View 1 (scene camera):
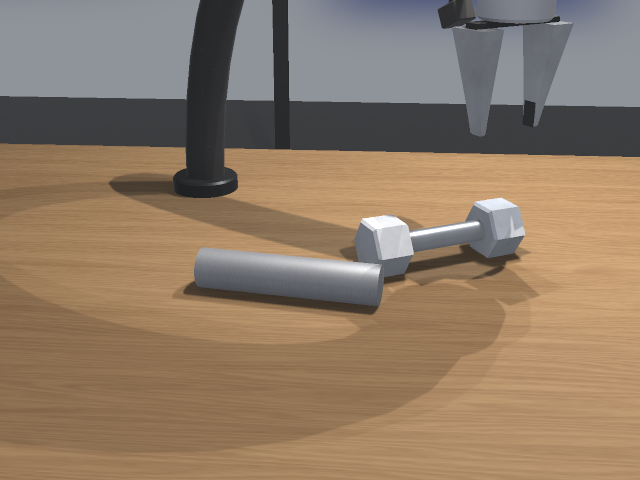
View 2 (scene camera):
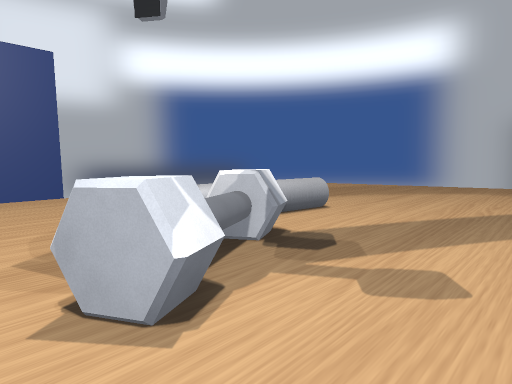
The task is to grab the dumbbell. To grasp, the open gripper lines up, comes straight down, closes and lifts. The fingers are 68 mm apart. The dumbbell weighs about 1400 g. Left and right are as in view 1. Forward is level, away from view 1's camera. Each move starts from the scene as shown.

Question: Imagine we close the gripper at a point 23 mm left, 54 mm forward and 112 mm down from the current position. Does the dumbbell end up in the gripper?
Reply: No

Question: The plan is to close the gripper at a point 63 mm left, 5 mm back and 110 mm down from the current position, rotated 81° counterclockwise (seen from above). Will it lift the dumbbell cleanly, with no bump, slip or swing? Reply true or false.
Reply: false

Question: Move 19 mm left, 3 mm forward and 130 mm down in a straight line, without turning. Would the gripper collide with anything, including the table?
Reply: Yes
